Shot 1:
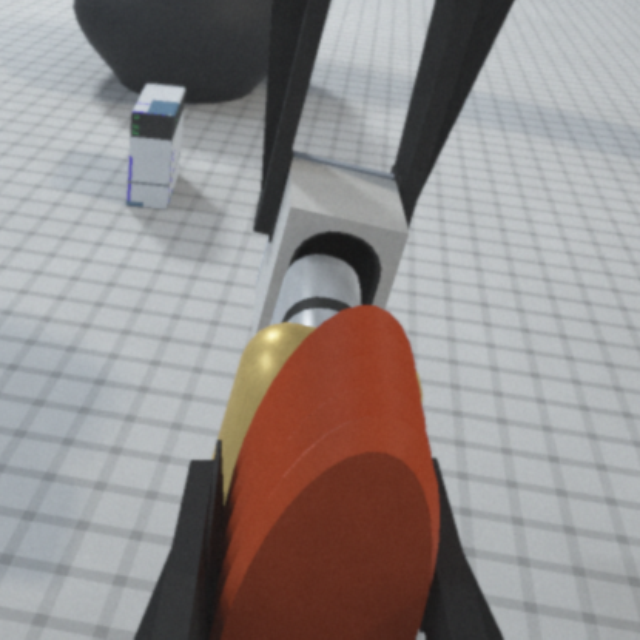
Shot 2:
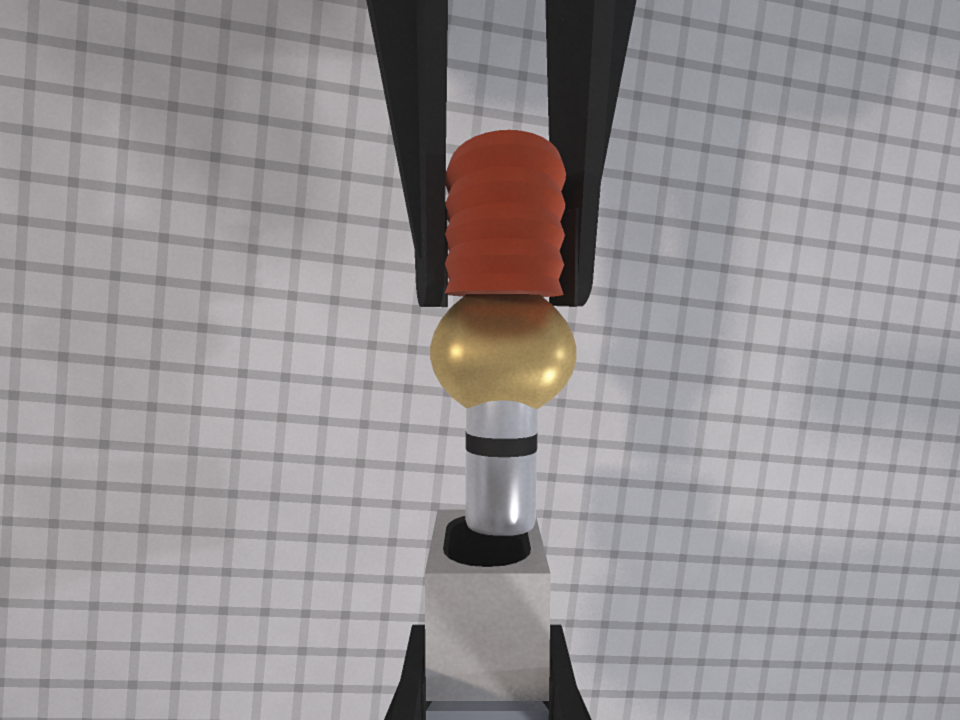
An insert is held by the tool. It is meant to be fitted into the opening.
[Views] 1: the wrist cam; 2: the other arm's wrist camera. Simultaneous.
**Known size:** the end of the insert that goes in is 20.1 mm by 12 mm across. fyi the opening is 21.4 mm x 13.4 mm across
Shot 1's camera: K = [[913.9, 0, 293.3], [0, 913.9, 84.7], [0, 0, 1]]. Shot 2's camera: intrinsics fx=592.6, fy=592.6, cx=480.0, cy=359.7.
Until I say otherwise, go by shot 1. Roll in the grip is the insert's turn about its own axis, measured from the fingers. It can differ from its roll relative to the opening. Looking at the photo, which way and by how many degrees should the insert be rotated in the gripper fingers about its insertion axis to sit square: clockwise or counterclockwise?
counterclockwise, 15.5°

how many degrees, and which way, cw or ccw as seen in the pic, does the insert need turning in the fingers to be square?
15.5° ccw

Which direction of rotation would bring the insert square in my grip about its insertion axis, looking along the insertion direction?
Counterclockwise

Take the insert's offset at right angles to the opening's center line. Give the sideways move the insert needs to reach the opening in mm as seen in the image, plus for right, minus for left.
+2.4 mm

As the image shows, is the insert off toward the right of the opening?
No
